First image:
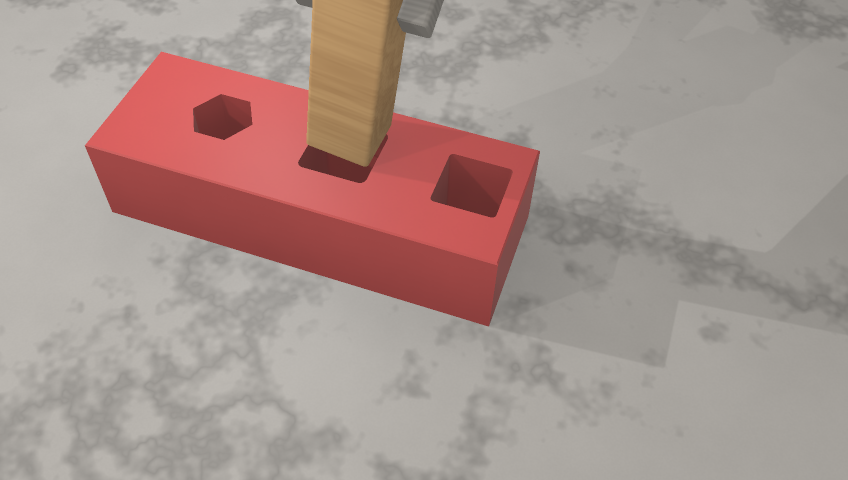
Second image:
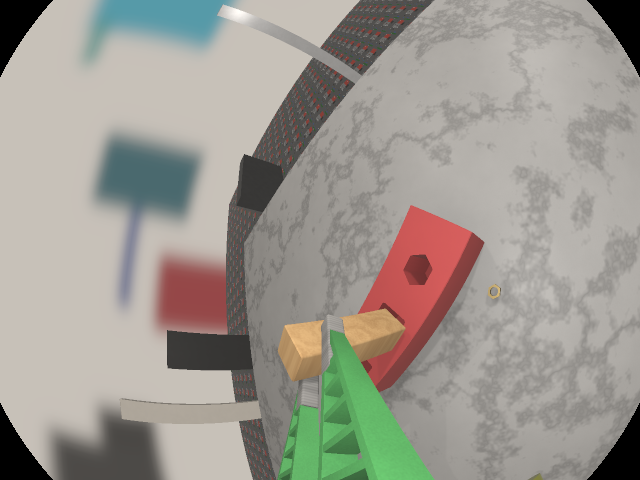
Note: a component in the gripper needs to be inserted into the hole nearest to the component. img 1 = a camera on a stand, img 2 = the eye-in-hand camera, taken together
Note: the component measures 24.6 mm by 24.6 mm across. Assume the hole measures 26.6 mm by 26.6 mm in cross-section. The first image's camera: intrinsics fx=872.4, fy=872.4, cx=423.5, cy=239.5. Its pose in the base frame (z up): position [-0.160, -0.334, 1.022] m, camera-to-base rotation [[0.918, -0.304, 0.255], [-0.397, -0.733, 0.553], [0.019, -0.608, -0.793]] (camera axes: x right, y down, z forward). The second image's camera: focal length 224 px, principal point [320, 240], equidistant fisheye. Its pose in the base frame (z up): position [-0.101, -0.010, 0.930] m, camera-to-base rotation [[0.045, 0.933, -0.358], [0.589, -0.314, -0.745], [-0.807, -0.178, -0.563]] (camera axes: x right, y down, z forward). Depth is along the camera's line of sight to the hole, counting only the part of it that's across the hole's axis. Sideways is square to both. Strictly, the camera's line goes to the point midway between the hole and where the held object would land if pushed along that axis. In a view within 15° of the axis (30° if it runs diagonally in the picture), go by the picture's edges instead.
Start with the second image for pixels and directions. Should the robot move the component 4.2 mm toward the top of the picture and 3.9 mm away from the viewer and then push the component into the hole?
No. Swing the component's rear end 5° toward the top of the picture and 5° toward the viewer, pivoting on its tip. Then make that move, and slide it straight in.
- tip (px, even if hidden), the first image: [349, 134]
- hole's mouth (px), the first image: [343, 149]
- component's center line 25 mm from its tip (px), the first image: [354, 86]
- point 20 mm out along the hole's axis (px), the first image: [340, 110]
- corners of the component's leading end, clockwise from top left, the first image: [333, 103], [390, 124], [365, 167], [307, 144]
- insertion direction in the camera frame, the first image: [-0.02, 0.61, 0.79]
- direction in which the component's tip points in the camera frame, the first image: [-0.14, 0.57, 0.81]
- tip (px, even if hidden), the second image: [388, 329]
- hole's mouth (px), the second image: [386, 324]
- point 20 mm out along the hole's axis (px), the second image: [369, 327]
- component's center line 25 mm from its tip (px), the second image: [365, 336]
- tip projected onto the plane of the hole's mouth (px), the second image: [390, 329]
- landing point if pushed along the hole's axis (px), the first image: [349, 139]
